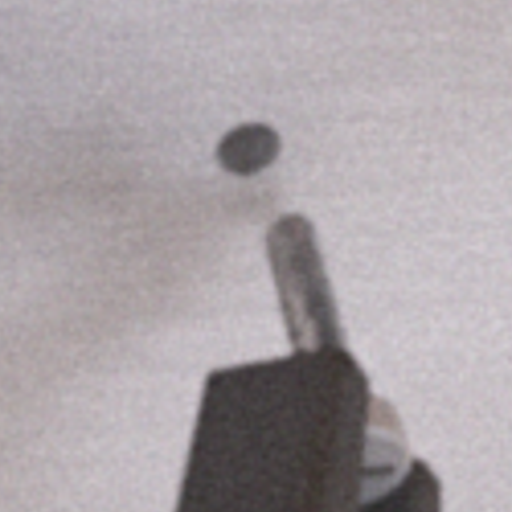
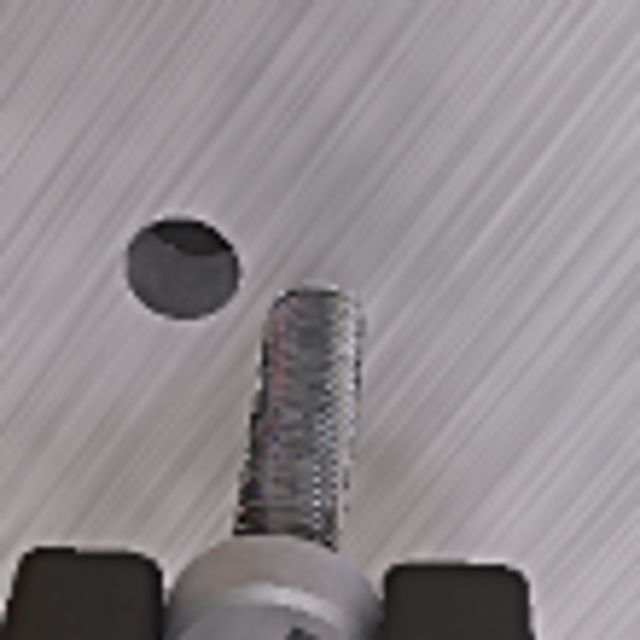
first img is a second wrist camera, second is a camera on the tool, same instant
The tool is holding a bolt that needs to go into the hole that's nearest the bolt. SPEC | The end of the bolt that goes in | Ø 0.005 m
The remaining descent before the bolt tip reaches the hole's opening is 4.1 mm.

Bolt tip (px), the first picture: [289, 231]
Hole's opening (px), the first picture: [248, 149]
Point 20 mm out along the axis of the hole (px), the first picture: [306, 304]
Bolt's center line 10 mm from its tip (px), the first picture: [310, 312]
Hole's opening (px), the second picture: [182, 269]
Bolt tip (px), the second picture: [317, 321]
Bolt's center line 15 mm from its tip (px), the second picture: [291, 505]
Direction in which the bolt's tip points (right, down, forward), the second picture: [0.03, -0.48, 0.88]
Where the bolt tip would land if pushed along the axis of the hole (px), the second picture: [323, 280]
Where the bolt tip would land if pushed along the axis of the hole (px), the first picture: [278, 202]
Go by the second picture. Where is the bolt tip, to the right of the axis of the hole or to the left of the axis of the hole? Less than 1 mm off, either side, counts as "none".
Right
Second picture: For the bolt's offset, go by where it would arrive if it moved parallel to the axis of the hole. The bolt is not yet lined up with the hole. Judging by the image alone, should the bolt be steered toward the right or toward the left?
Toward the left
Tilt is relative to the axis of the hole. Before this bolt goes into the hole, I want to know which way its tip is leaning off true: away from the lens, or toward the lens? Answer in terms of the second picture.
Toward the lens
